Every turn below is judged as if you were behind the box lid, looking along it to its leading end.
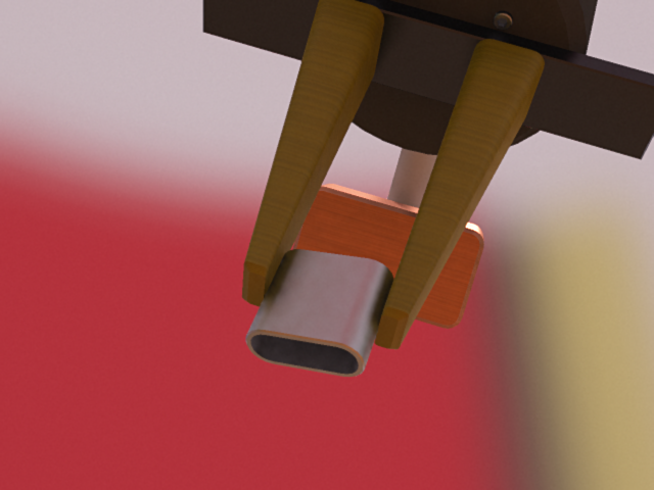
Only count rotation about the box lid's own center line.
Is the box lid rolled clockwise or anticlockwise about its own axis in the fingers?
clockwise
